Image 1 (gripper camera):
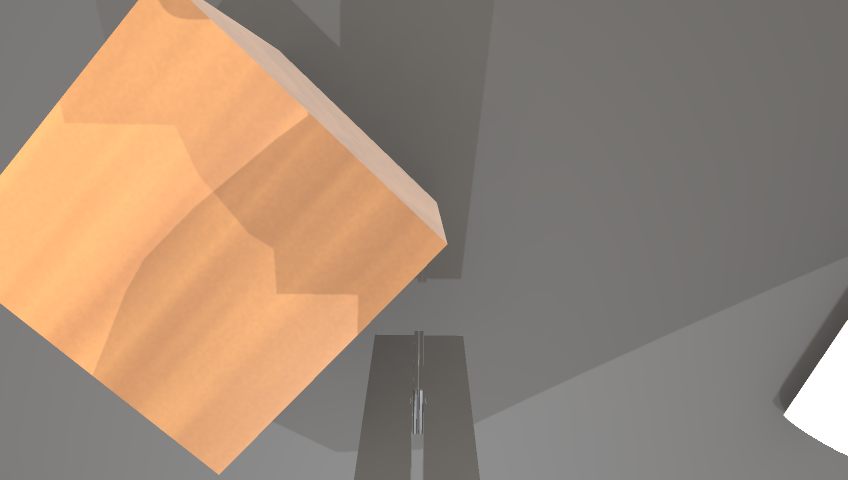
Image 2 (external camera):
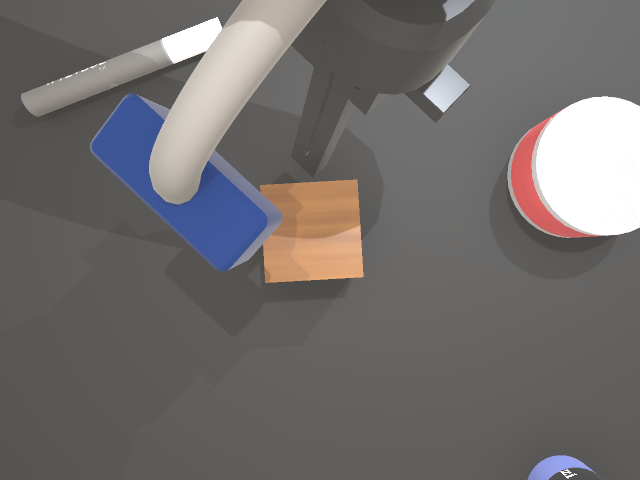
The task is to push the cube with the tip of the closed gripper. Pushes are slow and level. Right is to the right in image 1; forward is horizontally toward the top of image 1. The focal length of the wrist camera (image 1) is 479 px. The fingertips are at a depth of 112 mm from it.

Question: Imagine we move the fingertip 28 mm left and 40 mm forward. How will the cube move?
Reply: It slides, and turns counterclockwise by about 20° (seen from above).
